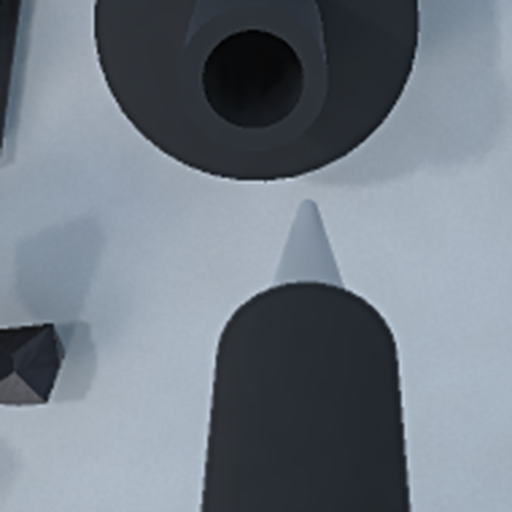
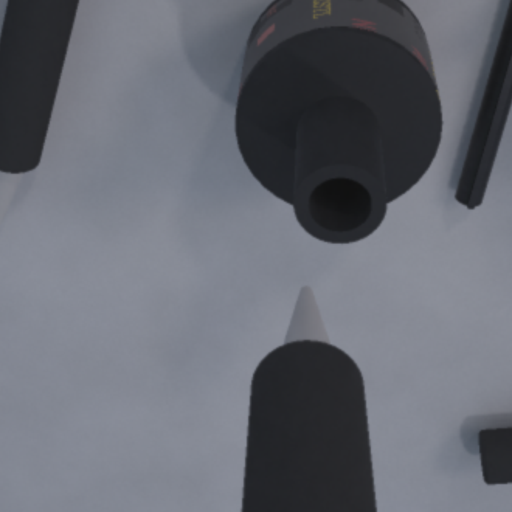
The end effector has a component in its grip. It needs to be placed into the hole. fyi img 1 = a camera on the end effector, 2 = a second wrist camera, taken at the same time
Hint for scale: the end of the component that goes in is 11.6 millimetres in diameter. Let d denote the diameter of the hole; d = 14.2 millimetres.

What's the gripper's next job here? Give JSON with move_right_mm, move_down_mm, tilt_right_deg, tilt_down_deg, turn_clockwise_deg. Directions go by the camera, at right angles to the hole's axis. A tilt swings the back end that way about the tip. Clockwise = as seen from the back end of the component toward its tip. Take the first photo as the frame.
{"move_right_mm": -7.0, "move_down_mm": -5.9, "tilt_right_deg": 1, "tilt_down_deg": -9, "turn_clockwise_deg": 0}
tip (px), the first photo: [308, 208]
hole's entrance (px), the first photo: [253, 79]
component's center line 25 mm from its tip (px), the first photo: [307, 317]
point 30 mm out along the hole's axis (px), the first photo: [249, 137]
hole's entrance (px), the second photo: [340, 205]
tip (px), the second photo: [306, 291]
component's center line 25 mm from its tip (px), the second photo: [307, 361]
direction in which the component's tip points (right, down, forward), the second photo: [0.02, -0.36, 0.93]
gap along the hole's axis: 40.0 mm
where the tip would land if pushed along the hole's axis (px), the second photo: [308, 182]
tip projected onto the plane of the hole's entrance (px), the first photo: [303, 120]
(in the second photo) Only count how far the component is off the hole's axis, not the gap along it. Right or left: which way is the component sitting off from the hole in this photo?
left
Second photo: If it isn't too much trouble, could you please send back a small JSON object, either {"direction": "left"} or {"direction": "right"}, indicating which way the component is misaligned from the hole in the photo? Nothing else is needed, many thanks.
{"direction": "left"}
